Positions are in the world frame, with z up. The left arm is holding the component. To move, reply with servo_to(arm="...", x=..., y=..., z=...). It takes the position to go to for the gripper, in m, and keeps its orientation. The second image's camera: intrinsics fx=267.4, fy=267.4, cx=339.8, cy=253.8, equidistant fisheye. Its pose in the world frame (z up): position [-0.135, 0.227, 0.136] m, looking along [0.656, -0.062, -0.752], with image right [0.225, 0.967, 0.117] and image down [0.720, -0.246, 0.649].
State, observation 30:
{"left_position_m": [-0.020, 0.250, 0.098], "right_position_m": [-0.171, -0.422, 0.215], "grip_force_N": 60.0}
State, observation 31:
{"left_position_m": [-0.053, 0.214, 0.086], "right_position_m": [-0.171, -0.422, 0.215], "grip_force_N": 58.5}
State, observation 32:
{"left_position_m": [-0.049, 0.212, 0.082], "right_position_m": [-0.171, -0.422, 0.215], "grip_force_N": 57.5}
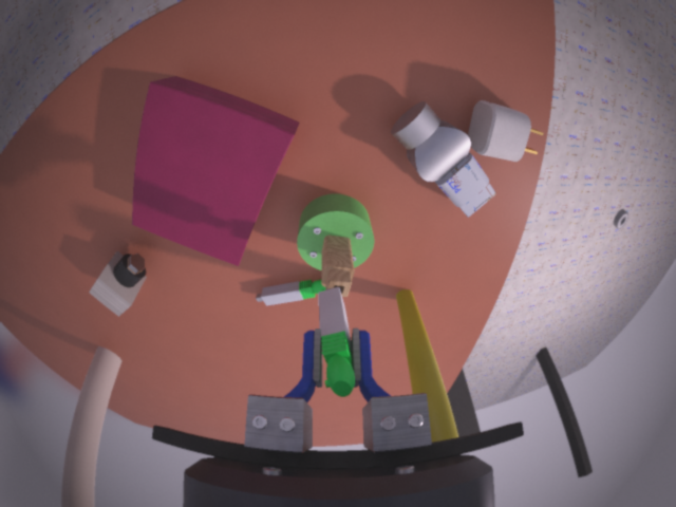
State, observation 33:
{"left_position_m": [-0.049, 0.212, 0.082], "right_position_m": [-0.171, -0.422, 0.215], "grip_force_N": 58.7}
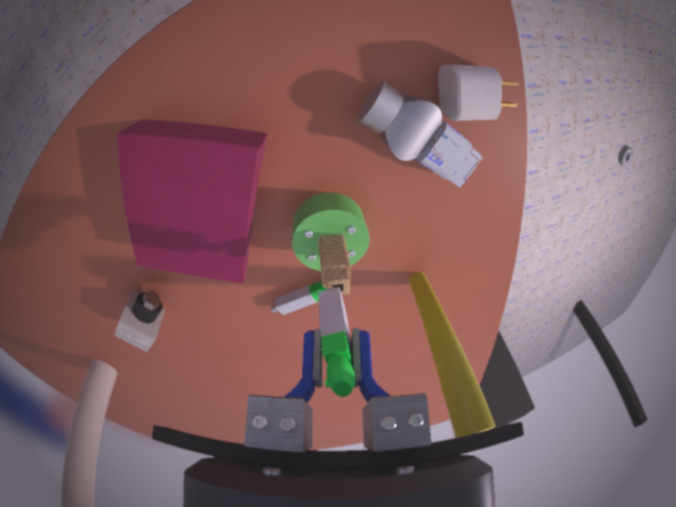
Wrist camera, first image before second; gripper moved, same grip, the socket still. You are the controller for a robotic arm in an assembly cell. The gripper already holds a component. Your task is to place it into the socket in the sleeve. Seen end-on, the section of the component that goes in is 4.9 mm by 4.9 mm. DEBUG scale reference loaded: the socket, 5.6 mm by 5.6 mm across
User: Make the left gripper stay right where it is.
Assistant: servo_to(arm="left", x=-0.049, y=0.212, z=0.082)
